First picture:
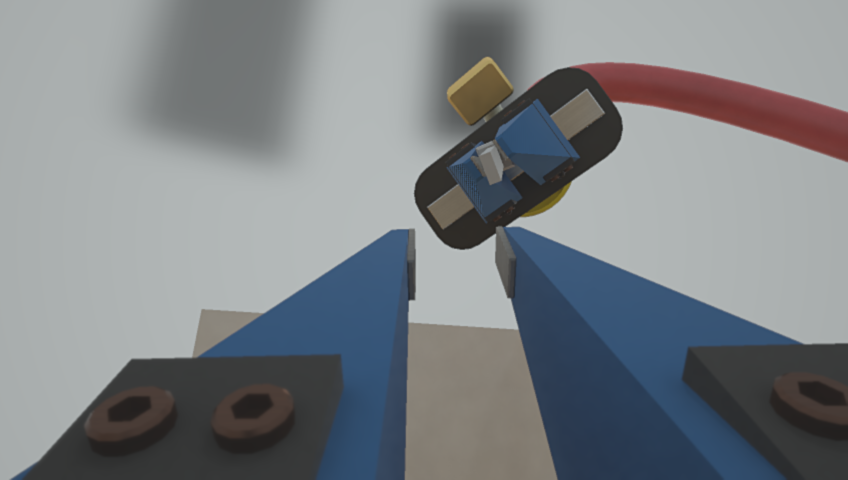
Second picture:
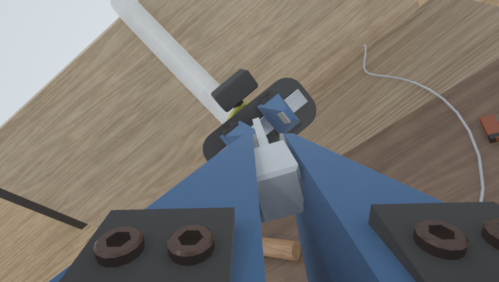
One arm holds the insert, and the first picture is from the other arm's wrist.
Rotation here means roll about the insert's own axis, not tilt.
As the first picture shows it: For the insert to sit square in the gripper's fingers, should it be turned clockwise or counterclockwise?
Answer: Counterclockwise

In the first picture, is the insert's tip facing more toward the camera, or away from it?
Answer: Toward

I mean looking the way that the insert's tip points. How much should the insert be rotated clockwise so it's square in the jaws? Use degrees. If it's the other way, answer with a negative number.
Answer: 15
